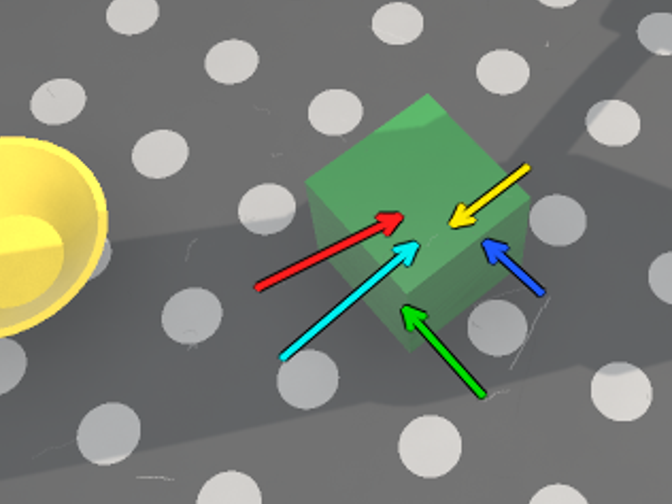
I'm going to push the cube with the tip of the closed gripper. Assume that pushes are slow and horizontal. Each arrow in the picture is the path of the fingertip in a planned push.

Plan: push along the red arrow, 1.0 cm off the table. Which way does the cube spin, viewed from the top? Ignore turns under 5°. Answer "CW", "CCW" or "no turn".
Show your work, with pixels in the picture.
The push goes from (258, 287) to (398, 217).
In the picture, it goes mostly right.
The center of mass is at (418, 224). Projected to the push's height, it's at (419, 246).
The push's line passes above the center of mass.
Pushing right, above the center of mass, turns it clockwise.
Answer: CW
